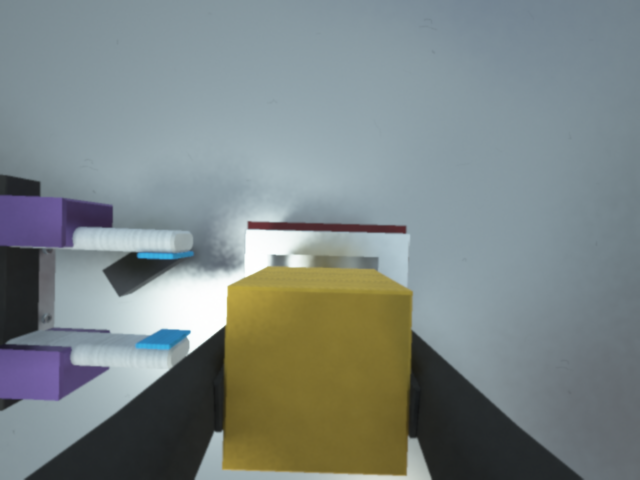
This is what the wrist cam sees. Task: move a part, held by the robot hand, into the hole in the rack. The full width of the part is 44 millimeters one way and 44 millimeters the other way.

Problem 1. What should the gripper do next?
It's lined up and straight, so guide it straight in.
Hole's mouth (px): (321, 310)
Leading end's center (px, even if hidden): (319, 320)
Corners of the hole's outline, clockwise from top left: (267, 254), (378, 257), (375, 367), (264, 364)
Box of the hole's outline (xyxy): [264, 254, 378, 367]
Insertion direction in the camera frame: [0.01, -0.01, 1.00]
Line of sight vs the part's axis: 13°
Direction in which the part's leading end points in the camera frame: [0.01, -0.01, 1.00]
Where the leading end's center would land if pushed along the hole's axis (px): (319, 311)
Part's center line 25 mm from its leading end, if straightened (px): (318, 337)
